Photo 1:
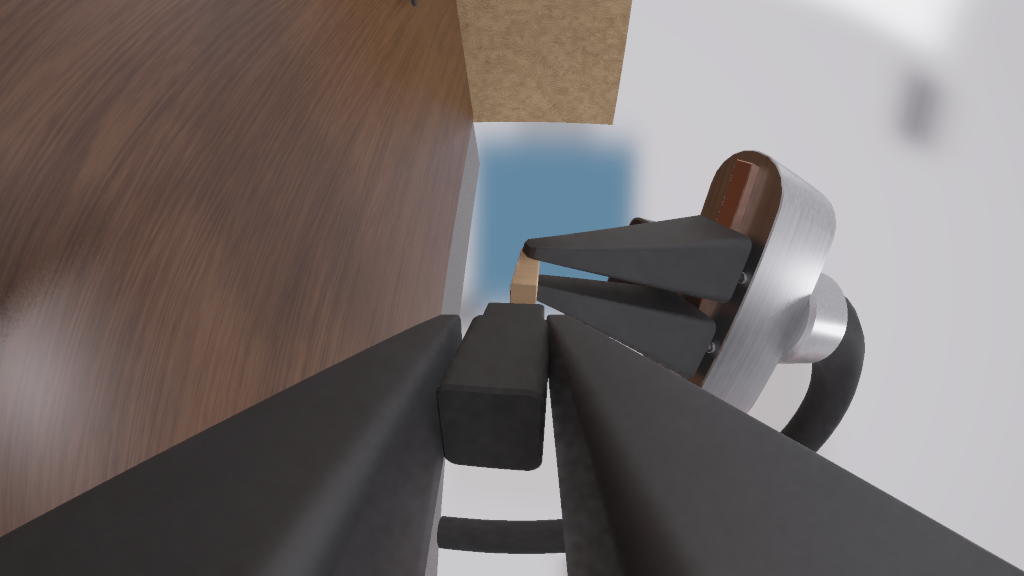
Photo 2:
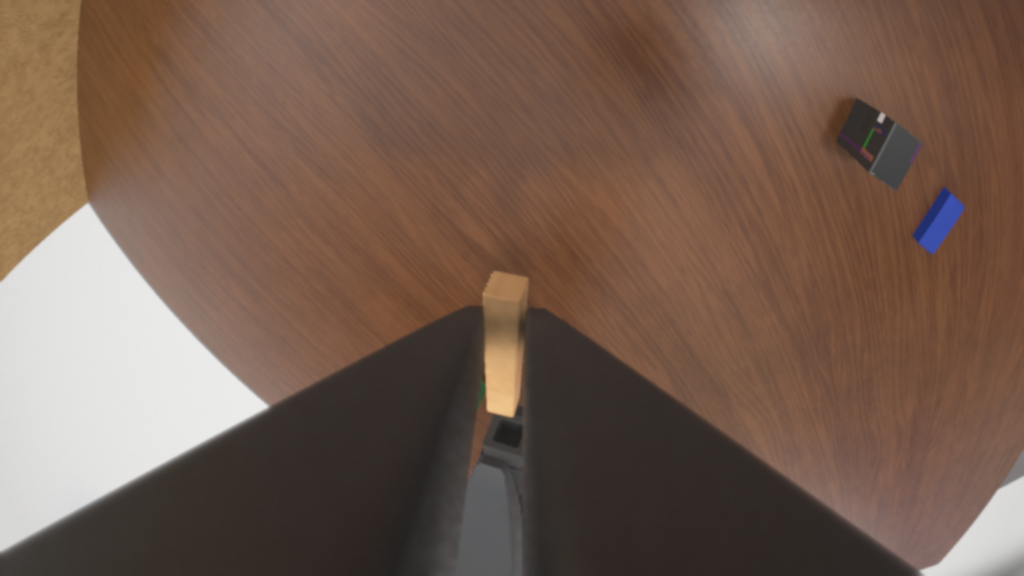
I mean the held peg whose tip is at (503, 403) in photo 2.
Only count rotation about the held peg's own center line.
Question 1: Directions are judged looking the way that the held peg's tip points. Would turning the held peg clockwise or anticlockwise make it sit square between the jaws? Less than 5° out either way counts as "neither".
Anticlockwise

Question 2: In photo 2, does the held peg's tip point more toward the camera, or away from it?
Away

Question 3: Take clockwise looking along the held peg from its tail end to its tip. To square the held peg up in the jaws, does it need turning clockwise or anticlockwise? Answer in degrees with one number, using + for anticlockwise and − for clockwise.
13

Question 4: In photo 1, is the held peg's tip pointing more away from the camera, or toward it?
Toward

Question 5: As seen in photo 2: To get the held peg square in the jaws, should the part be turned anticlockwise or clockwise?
Anticlockwise
